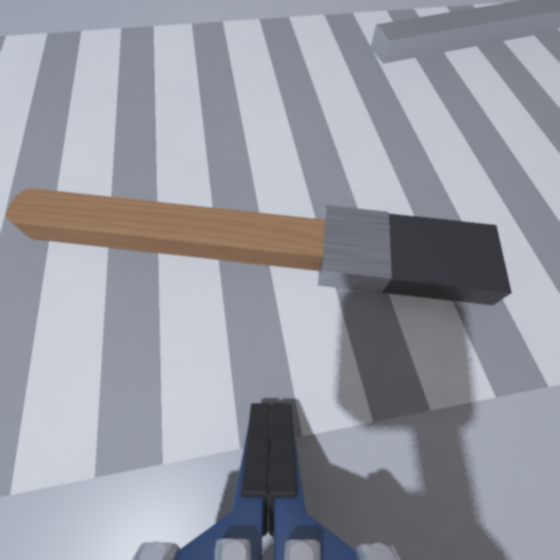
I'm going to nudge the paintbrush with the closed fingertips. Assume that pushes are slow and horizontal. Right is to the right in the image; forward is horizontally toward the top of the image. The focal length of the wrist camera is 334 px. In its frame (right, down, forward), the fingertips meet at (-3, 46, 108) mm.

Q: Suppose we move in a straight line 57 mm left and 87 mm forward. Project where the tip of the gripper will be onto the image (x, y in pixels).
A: (142, 206)

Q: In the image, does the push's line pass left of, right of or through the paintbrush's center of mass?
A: Left of it

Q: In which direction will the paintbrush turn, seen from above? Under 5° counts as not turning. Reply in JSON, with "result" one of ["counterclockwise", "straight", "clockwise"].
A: {"result": "clockwise"}

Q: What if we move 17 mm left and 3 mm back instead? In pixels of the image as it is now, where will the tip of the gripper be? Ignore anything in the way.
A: (218, 430)
